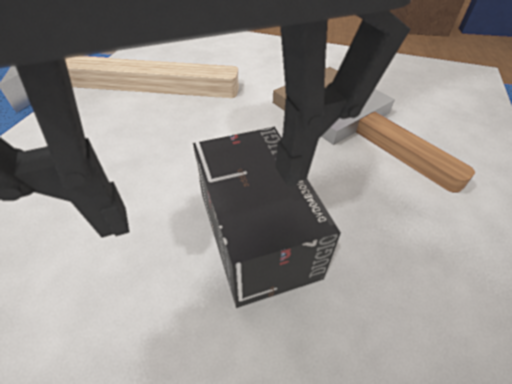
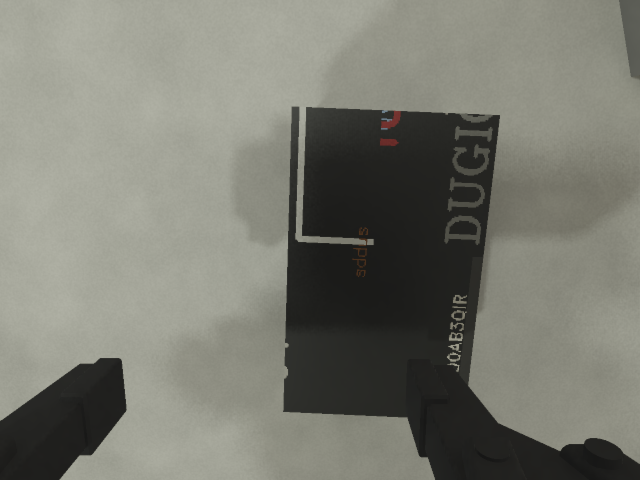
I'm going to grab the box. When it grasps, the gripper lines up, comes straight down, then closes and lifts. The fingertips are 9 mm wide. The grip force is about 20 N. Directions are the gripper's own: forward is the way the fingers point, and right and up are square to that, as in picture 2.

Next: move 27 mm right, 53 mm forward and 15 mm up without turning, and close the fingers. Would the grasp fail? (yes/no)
no

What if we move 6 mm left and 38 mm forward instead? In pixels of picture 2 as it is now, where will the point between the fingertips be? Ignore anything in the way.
(261, 317)

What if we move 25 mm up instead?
(261, 271)

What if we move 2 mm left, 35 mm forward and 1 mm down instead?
(275, 325)
